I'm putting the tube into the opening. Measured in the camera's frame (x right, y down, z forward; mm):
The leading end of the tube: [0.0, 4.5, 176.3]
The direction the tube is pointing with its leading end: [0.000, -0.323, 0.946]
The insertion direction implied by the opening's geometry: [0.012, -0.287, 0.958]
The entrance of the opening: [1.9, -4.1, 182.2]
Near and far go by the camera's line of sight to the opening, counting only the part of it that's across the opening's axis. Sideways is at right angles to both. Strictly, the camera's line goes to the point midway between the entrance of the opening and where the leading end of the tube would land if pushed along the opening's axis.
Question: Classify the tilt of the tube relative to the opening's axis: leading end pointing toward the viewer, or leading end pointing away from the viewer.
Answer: toward
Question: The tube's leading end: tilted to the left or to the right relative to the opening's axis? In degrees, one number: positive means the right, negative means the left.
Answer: -0.8
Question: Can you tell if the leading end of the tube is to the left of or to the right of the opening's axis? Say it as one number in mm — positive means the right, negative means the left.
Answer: -1.7
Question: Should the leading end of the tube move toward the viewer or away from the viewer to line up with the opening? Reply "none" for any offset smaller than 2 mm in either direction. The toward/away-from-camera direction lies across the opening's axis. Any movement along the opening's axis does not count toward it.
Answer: toward
